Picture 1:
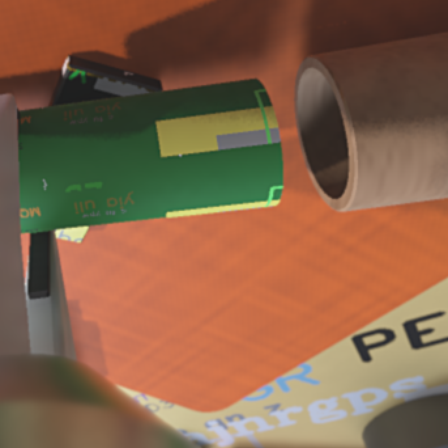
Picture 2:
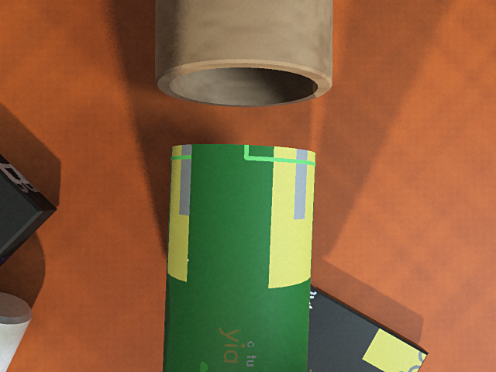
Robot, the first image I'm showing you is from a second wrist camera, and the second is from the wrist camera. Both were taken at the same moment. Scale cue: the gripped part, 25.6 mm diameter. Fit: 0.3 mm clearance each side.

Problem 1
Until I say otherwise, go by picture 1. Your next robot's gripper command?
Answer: It's lined up and straight, so guide it straight in.

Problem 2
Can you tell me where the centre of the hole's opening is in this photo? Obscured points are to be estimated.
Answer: [320, 133]

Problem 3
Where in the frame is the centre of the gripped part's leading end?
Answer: [262, 141]

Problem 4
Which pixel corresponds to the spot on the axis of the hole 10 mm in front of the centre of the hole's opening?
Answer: [268, 141]

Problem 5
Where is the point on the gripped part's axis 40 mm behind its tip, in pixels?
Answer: [66, 165]

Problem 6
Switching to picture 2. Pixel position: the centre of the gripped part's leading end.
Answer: [243, 151]

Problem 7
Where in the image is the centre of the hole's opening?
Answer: [243, 89]

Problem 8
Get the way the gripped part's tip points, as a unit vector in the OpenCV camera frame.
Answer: [0.04, -1.00, -0.01]

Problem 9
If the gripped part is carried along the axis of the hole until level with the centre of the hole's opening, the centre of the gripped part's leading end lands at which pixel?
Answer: [244, 90]

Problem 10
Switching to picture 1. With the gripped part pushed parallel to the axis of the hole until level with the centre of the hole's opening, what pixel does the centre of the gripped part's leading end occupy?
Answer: [320, 132]
